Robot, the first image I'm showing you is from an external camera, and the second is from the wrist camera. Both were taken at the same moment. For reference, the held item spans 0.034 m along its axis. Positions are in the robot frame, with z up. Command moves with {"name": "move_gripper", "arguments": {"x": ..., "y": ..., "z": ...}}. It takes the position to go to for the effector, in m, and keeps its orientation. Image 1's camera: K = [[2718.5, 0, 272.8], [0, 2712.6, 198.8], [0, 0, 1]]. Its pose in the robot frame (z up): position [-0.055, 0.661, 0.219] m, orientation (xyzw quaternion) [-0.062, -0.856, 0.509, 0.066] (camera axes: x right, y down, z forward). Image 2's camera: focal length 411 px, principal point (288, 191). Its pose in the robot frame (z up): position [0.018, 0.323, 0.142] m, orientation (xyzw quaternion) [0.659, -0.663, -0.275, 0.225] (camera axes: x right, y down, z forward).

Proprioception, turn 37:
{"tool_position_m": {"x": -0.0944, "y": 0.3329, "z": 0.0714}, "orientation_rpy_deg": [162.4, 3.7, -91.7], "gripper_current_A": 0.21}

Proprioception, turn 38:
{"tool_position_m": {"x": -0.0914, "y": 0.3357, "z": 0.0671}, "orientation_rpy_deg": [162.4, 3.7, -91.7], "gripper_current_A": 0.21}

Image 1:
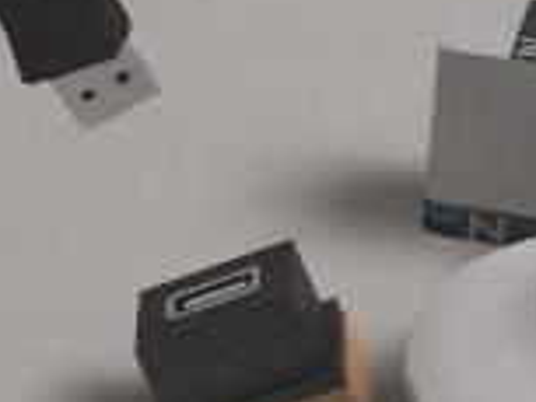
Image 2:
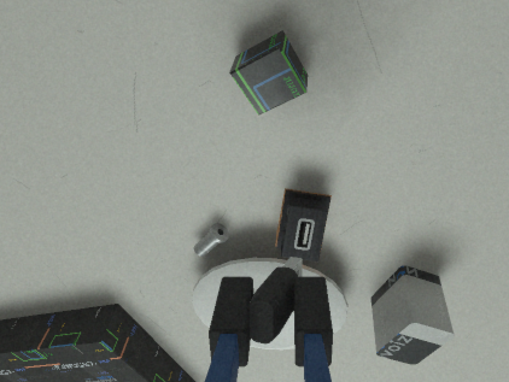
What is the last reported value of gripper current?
0.21 A

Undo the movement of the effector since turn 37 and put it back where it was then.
{"name": "move_gripper", "arguments": {"x": -0.0944, "y": 0.3329, "z": 0.0714}}

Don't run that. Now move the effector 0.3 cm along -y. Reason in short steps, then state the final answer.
Now at {"x": -0.0914, "y": 0.3357, "z": 0.0671}
Move by {"x": 0.0000, "y": -0.0030, "z": 0.0000}
x: -0.0914 + 0.0000 = -0.0914
y: 0.3357 - 0.0030 = 0.3327
z: 0.0671 + 0.0000 = 0.0671
Final answer: {"name": "move_gripper", "arguments": {"x": -0.0914, "y": 0.3327, "z": 0.0671}}

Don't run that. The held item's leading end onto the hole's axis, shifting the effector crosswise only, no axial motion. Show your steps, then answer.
Now at {"x": -0.0914, "y": 0.3357, "z": 0.0671}
Move by {"x": -0.0002, "y": -0.0042, "z": -0.0002}
x: -0.0914 - 0.0002 = -0.0916
y: 0.3357 - 0.0042 = 0.3315
z: 0.0671 - 0.0002 = 0.0669
Final answer: {"name": "move_gripper", "arguments": {"x": -0.0916, "y": 0.3315, "z": 0.0669}}
